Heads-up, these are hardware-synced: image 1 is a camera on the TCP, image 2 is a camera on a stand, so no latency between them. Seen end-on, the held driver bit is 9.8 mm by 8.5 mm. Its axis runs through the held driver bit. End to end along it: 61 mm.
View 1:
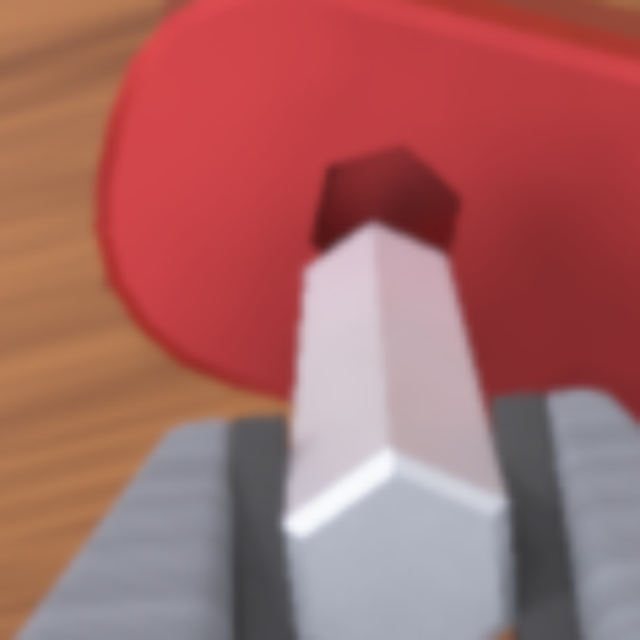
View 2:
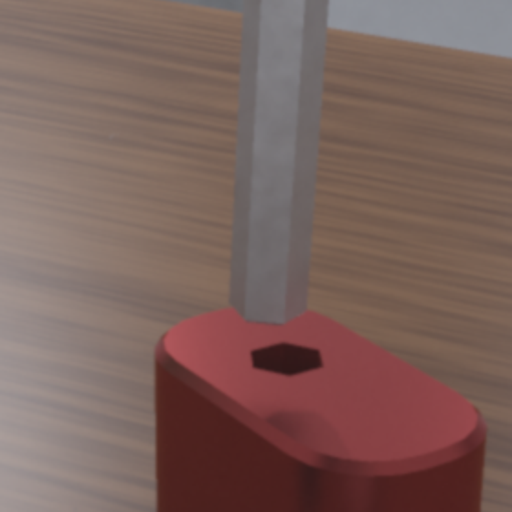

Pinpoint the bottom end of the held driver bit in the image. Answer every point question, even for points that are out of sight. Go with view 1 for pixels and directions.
[379, 300]

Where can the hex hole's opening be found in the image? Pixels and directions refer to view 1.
[385, 221]

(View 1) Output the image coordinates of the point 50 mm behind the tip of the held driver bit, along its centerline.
[396, 506]

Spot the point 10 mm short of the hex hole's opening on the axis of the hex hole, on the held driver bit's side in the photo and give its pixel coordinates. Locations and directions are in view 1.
[378, 242]

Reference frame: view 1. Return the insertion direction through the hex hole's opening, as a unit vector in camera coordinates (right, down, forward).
[0.01, -0.23, 0.97]

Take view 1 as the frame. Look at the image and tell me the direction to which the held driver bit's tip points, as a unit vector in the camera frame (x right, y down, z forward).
[-0.05, -0.24, 0.97]

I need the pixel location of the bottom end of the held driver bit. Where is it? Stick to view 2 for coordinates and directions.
[267, 311]

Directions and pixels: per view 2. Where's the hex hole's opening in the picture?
[286, 358]

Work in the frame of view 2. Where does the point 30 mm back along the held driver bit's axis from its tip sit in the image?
[281, 83]

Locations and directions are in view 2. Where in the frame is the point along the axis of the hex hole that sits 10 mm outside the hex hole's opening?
[288, 287]

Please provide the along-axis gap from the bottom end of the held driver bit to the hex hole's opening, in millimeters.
7.9 mm

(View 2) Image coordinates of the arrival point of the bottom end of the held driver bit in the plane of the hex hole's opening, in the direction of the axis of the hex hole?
[266, 368]

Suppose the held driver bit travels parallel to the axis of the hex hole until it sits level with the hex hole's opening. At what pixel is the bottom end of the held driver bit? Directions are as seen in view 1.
[385, 280]

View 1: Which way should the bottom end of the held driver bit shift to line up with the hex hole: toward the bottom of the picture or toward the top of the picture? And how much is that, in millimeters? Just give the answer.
up, 3.9 mm

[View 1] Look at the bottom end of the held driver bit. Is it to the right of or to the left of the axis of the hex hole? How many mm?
0.0 mm

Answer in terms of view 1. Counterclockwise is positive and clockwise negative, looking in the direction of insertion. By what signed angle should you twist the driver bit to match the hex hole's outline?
-20°

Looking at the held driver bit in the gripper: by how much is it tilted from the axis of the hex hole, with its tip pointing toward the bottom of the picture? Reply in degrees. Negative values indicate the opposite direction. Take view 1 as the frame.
-1
